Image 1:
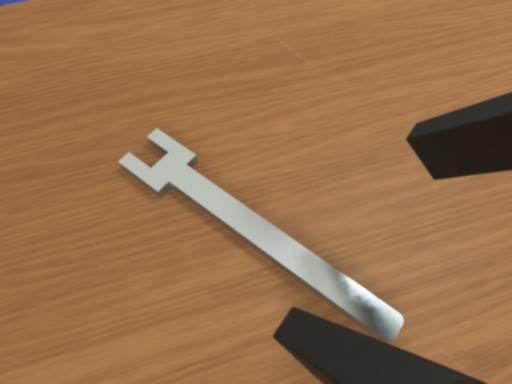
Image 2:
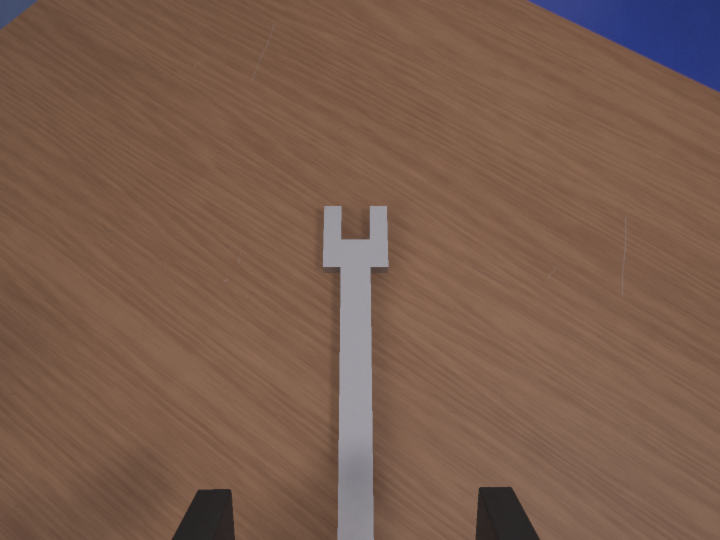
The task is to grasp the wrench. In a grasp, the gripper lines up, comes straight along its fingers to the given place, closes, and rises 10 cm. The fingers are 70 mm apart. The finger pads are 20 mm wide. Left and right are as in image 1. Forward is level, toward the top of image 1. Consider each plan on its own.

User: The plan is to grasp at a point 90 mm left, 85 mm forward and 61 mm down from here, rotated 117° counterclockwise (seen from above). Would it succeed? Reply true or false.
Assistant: false

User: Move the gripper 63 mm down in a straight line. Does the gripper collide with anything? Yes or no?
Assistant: No

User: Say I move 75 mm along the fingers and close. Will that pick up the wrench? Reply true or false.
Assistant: true

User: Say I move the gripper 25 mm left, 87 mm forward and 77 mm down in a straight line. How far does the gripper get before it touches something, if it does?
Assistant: About 94 mm

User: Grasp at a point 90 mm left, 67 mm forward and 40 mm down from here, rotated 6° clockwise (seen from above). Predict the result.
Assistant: The fingers miss it, and close on air.

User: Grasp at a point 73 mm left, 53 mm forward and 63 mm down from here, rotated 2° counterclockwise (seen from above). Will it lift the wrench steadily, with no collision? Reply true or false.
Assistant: true

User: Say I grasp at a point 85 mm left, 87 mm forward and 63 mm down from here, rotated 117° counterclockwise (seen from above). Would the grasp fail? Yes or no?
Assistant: Yes

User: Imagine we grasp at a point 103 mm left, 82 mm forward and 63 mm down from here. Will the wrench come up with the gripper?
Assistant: Yes.

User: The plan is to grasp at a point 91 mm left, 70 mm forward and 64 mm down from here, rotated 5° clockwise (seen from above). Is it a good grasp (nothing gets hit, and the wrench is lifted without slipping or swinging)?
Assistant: Yes

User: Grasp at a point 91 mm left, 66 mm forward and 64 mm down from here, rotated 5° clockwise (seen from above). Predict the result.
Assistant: It's held firmly, and lifts cleanly.
